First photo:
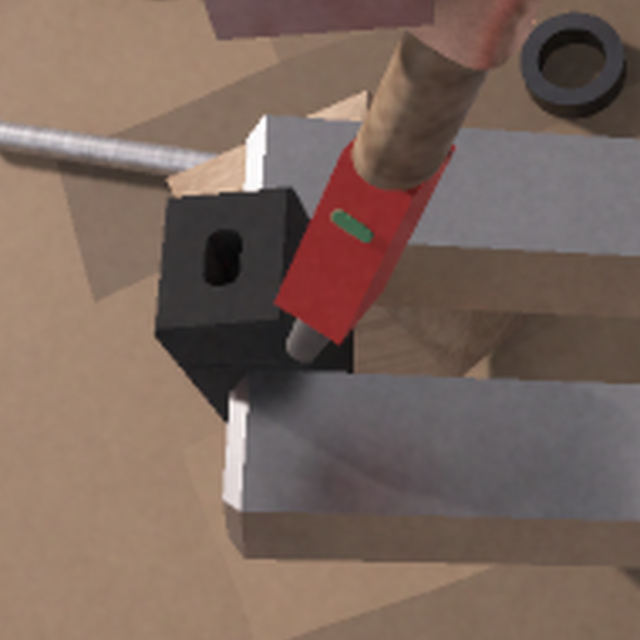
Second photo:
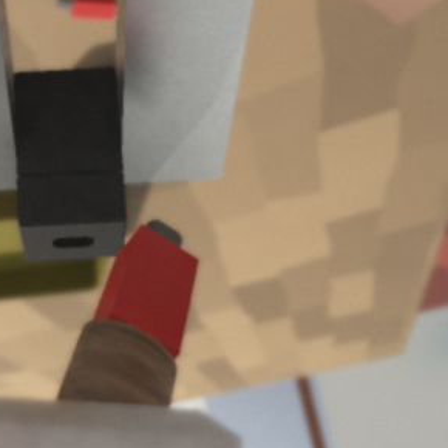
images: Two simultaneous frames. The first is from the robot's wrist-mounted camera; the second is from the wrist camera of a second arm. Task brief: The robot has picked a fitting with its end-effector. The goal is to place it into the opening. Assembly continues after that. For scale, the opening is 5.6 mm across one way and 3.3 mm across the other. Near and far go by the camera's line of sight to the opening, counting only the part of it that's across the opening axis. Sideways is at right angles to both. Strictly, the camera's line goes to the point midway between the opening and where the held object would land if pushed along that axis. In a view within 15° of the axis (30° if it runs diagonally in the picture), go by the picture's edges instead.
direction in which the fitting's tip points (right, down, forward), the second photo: [0.24, -0.61, 0.75]

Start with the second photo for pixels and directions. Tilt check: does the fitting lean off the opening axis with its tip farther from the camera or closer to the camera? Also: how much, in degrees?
farther, 34°

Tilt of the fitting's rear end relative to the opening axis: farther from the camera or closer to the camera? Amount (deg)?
closer, 34°
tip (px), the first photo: [307, 343]
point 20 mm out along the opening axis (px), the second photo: [80, 387]

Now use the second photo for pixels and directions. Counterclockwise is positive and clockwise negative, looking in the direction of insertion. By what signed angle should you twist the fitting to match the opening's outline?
+27°

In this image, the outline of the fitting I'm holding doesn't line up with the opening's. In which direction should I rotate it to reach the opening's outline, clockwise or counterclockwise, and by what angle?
Counterclockwise, 27°.
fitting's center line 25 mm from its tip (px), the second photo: [125, 368]

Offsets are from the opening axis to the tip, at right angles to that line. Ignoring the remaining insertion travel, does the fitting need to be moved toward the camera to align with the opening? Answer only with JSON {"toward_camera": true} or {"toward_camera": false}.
{"toward_camera": false}

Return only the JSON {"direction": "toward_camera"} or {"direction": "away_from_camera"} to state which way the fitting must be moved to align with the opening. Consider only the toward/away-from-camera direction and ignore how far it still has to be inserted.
{"direction": "away_from_camera"}
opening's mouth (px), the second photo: [73, 242]
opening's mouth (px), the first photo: [223, 257]
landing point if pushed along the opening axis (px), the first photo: [318, 361]
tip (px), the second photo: [163, 232]
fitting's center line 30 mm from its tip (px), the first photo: [436, 75]
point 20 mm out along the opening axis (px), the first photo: [139, 131]
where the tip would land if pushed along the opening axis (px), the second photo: [161, 206]

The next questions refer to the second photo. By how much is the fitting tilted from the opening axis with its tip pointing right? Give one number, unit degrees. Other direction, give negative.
14

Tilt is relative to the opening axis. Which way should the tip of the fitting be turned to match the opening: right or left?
Left

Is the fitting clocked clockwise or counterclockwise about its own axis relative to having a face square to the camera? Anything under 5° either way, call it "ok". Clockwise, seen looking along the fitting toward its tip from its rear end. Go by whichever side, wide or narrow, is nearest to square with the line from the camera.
clockwise

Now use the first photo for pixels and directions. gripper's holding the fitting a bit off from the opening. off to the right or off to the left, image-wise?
to the right

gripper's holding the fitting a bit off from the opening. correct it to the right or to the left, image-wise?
to the left

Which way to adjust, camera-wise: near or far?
Far.

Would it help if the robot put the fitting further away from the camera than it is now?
Yes
